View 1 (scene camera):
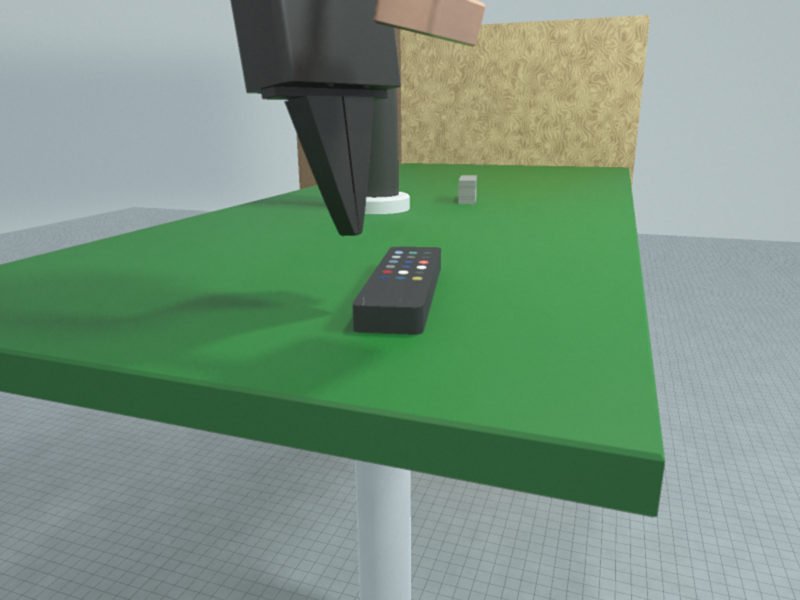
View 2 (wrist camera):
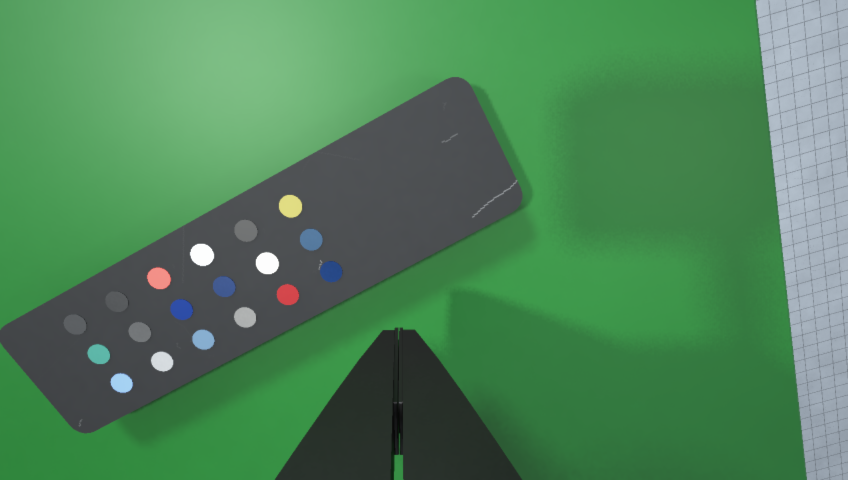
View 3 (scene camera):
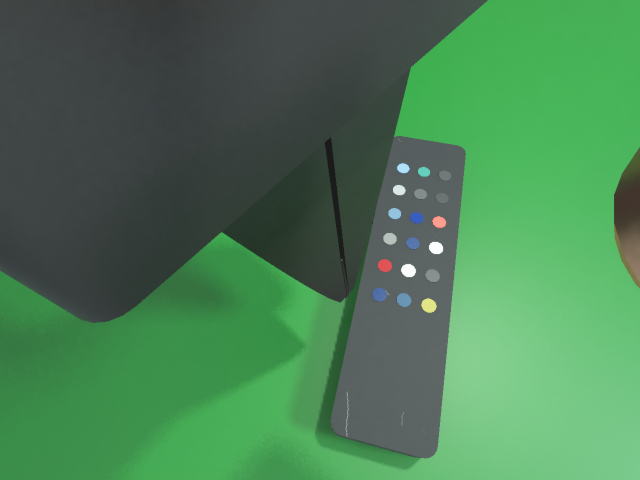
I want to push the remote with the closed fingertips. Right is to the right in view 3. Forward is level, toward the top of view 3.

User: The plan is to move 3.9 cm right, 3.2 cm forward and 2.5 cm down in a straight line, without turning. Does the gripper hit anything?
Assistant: No.
